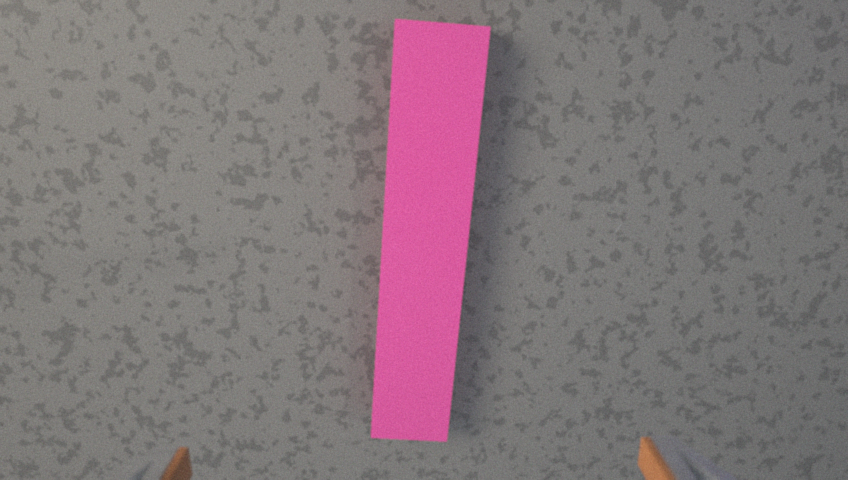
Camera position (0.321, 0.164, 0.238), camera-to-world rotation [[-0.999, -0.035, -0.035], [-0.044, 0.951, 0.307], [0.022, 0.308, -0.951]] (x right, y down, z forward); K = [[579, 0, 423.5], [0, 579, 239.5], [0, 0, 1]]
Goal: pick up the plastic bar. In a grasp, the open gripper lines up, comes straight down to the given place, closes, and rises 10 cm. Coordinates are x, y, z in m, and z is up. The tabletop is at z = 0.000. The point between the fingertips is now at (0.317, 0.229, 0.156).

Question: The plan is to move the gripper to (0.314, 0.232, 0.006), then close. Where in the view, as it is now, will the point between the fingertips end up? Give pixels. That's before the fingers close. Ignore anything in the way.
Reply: (422, 222)

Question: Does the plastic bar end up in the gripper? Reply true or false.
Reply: true

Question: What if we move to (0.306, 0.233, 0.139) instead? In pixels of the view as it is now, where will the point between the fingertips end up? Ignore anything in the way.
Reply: (471, 415)

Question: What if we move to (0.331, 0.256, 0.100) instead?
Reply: (360, 399)

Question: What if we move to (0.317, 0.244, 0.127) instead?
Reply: (412, 425)

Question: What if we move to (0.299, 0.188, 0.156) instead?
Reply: (553, 227)

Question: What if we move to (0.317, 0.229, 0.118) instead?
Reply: (415, 348)

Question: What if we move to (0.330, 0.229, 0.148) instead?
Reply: (346, 423)
